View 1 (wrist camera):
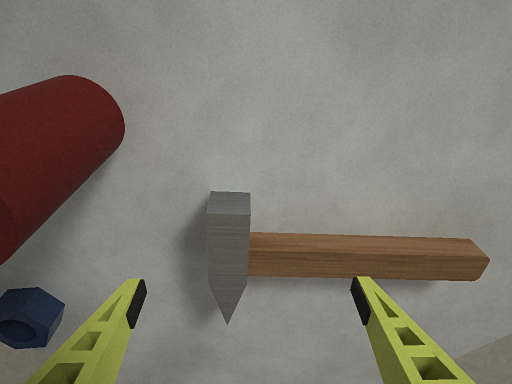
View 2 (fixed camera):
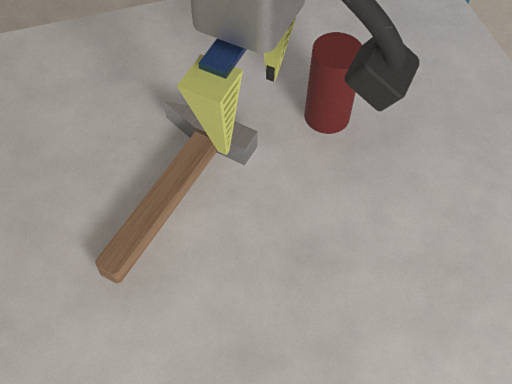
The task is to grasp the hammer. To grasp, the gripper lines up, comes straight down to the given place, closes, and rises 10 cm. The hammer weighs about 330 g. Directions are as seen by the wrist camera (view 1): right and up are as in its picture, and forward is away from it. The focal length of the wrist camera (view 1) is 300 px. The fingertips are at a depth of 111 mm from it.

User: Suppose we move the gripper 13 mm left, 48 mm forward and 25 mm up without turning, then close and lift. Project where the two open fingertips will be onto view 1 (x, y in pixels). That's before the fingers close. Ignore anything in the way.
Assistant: (154, 210) and (298, 209)

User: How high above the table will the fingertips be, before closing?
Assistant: 19 mm

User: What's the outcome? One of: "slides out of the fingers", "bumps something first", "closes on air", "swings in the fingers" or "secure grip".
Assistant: secure grip

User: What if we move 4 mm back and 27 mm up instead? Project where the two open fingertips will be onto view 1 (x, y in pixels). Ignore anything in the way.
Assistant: (142, 212) and (354, 211)

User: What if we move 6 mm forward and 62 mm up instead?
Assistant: (151, 120) and (346, 120)
